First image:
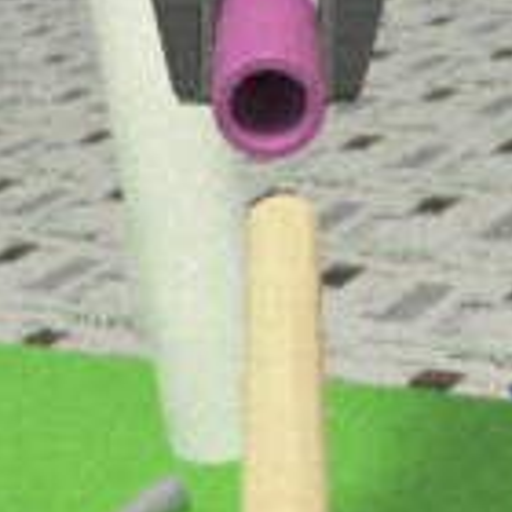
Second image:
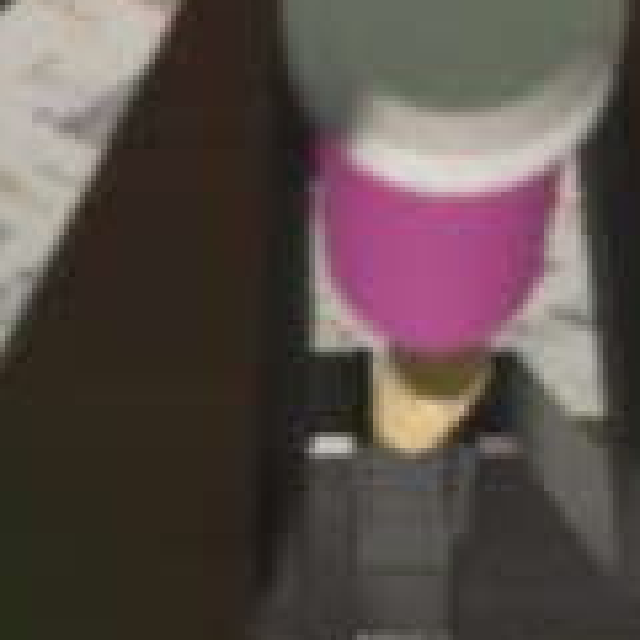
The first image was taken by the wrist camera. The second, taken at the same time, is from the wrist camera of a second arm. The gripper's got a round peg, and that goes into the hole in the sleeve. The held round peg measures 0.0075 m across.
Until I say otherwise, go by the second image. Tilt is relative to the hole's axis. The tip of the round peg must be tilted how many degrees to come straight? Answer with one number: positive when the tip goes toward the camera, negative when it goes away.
-11.0°
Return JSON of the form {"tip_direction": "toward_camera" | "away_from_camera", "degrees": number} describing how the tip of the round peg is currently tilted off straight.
{"tip_direction": "toward_camera", "degrees": 11.0}
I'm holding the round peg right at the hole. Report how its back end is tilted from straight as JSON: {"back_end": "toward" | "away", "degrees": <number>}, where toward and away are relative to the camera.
{"back_end": "away", "degrees": 11.0}
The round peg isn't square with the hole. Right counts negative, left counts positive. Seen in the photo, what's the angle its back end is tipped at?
1.8°
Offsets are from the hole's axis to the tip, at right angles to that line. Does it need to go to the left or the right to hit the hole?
left
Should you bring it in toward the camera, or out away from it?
In toward the camera
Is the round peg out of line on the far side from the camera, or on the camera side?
On the far side from the camera, 0.9 mm.
